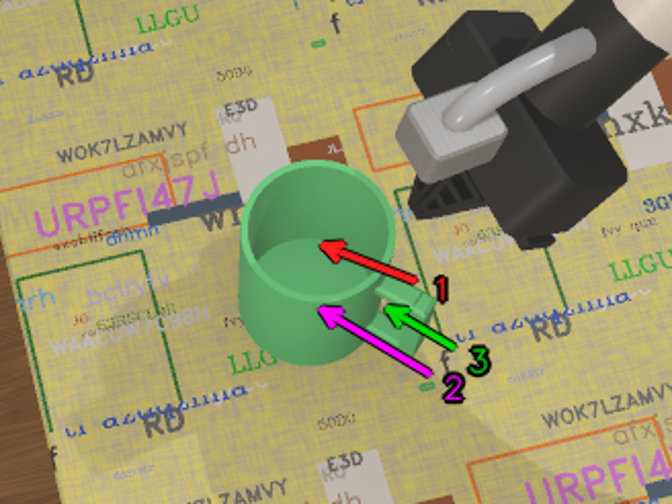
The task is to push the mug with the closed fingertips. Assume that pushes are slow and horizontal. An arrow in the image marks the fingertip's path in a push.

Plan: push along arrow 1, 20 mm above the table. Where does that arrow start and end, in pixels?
From (414, 280) to (324, 245)

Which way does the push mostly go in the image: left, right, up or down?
left

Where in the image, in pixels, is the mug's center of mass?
(322, 277)

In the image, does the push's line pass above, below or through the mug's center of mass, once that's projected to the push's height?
Above it

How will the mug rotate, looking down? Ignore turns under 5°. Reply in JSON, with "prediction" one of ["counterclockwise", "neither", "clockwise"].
{"prediction": "counterclockwise"}
